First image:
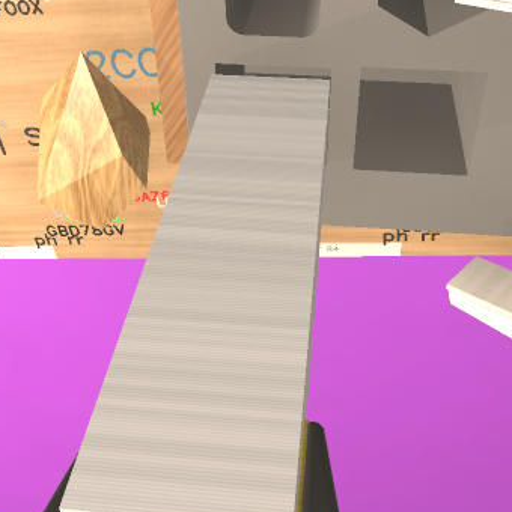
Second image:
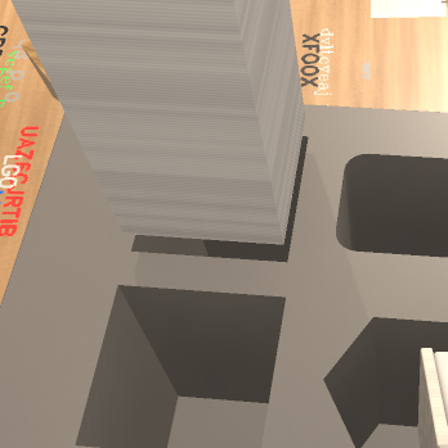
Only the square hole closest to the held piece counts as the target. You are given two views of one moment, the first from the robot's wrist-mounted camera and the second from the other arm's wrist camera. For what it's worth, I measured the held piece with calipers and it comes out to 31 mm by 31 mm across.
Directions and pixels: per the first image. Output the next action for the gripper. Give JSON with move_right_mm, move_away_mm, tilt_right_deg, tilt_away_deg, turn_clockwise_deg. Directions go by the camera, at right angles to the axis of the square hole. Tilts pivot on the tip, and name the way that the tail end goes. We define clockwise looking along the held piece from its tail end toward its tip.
{"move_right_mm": 0.0, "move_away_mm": 0.1, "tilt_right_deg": 0, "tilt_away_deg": 0, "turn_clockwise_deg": 0}
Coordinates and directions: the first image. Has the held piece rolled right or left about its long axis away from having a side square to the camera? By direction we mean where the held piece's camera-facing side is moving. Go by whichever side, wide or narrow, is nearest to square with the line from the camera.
left
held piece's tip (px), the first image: (270, 128)
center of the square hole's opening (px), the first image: (272, 116)
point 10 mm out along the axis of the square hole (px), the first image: (269, 135)
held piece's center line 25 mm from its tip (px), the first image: (260, 181)
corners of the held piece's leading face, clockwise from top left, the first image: (211, 74), (330, 79), (325, 177), (217, 171)
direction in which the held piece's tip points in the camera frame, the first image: [0.10, -0.62, 0.78]
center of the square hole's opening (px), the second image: (222, 192)
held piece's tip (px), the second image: (217, 173)
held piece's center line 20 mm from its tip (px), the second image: (198, 105)
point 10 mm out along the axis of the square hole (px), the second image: (213, 161)
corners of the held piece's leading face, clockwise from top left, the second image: (157, 109), (305, 117), (283, 244), (123, 233)
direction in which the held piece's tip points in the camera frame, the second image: [0.03, 0.48, 0.88]
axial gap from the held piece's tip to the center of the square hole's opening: 6 mm
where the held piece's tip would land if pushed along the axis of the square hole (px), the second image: (222, 192)
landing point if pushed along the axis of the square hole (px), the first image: (272, 116)
